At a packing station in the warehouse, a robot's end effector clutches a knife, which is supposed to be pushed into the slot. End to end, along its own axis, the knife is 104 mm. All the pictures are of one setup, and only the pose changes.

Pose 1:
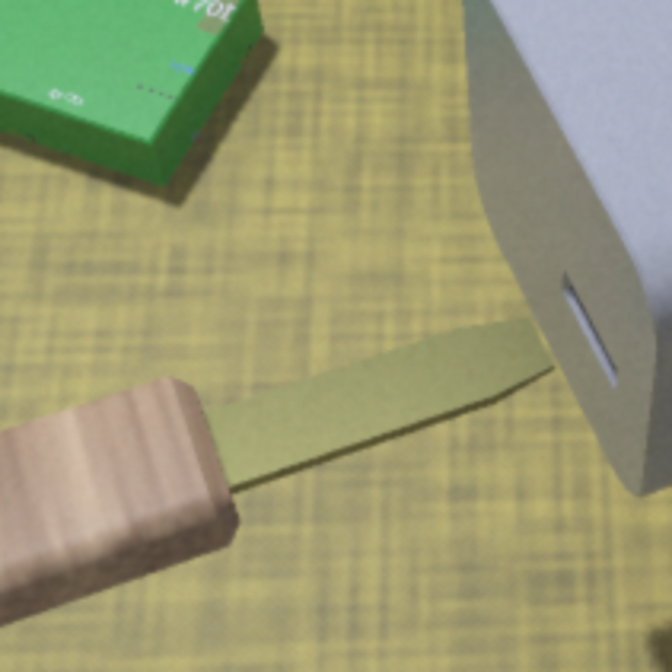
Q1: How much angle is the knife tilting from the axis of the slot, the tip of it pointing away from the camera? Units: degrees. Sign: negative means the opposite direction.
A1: -2
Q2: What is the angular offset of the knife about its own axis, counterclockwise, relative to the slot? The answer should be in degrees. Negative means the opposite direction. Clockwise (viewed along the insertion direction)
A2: 13
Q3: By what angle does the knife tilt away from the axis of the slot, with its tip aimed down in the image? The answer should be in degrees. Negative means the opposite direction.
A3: 2
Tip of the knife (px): (541, 343)
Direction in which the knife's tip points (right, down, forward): [0.91, -0.33, 0.25]

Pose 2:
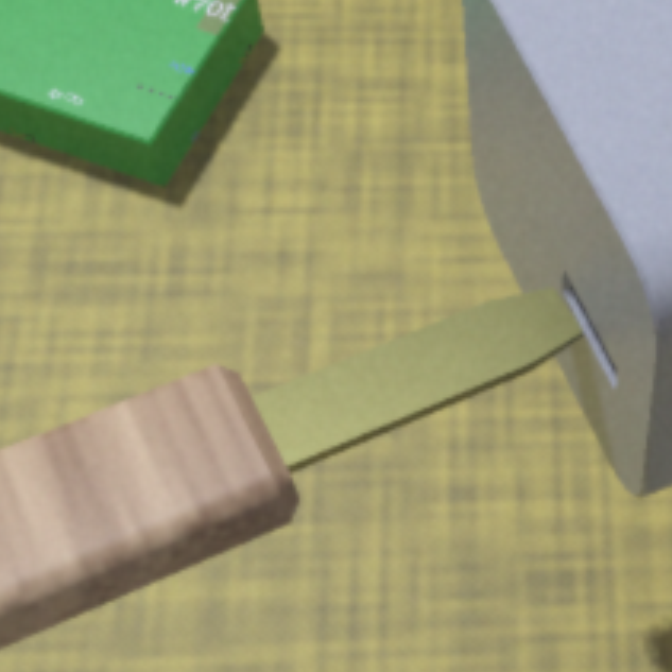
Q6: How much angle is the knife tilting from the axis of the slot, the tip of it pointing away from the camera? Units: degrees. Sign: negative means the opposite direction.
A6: 1
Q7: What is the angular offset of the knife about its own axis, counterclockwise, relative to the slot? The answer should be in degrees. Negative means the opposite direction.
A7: 12
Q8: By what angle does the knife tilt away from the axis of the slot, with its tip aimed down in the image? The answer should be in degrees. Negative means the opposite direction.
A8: -2
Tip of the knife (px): (568, 311)
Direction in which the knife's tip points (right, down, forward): [0.87, -0.39, 0.29]

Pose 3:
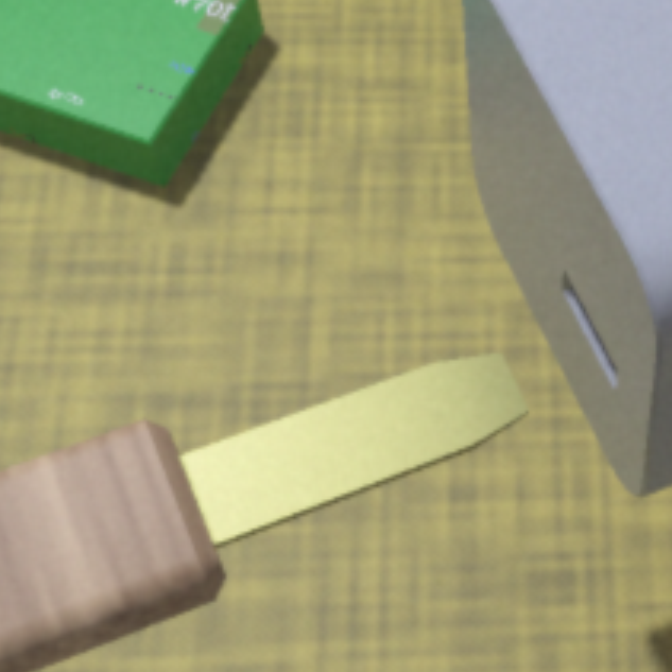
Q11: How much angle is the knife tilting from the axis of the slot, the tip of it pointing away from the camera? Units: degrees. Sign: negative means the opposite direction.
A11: 0
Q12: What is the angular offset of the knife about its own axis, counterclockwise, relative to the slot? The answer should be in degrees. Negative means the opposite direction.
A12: -2
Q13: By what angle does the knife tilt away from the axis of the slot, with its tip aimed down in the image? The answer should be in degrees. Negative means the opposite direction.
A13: 0
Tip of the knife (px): (515, 382)
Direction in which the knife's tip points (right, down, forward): [0.89, -0.35, 0.28]

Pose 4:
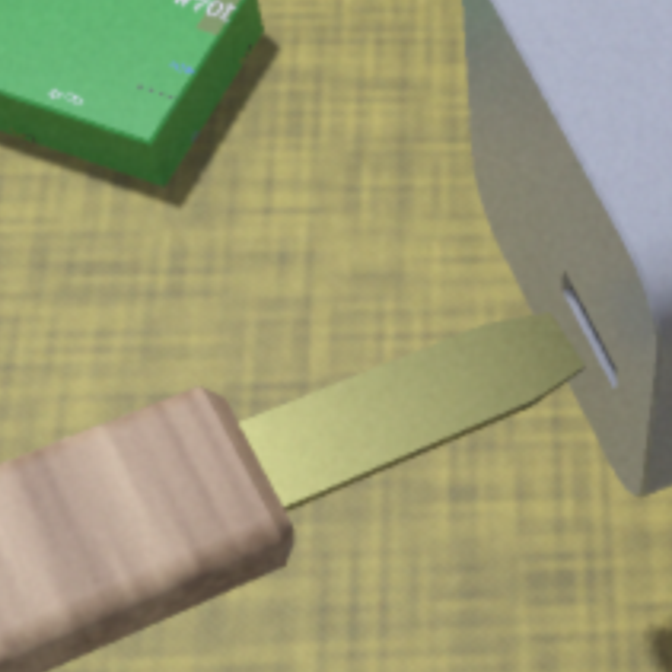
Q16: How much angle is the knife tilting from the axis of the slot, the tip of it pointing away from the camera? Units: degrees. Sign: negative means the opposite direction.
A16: 7
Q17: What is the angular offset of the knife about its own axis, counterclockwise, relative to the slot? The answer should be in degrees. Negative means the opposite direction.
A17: 0
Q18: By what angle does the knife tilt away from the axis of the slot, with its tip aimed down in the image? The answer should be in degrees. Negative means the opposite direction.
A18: -2
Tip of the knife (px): (567, 340)
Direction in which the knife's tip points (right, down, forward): [0.84, -0.38, 0.39]

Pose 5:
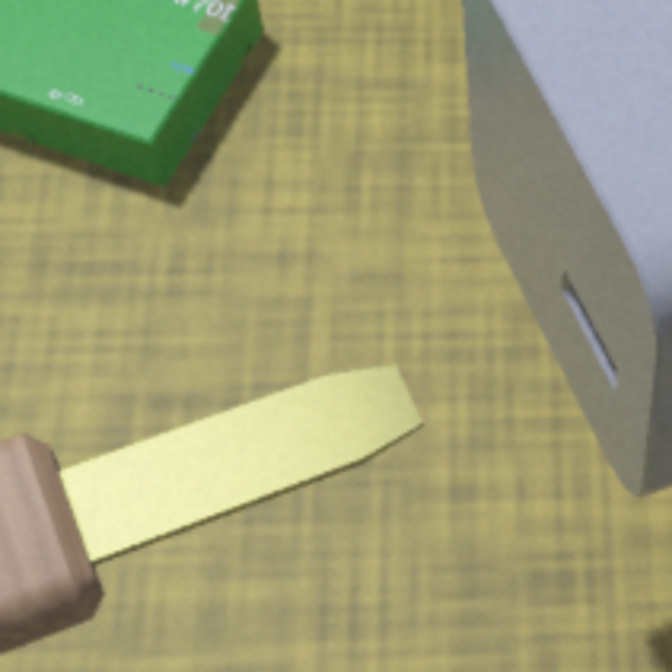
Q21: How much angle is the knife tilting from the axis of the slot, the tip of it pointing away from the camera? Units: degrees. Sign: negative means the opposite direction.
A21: 0
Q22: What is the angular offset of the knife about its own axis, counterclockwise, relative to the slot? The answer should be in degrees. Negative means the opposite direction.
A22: 0
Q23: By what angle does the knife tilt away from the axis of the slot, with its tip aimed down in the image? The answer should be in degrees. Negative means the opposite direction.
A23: 0
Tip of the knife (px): (409, 395)
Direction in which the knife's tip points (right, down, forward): [0.89, -0.35, 0.28]

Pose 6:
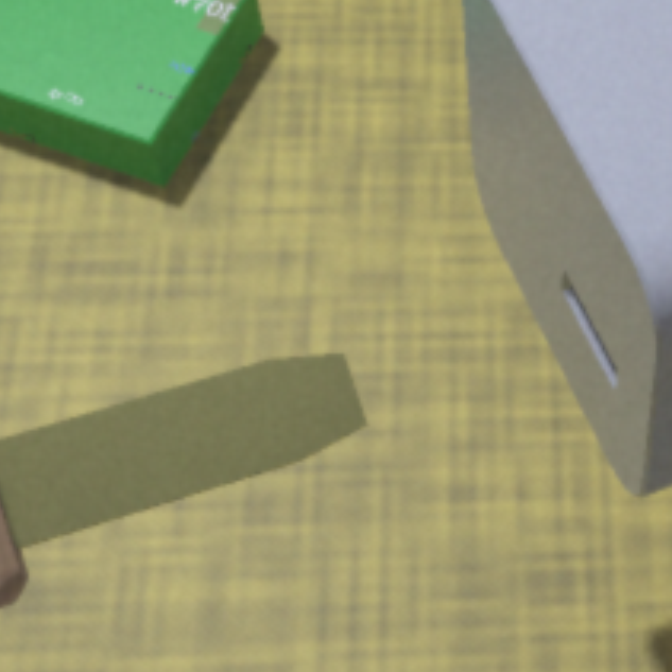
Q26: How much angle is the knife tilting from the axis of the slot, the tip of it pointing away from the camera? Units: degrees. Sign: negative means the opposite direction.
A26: -2
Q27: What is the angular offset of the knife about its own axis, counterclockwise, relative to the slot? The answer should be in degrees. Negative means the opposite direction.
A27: -21
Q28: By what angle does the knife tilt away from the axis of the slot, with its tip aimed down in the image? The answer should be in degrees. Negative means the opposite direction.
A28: 3
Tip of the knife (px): (355, 388)
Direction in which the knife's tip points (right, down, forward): [0.92, -0.30, 0.26]
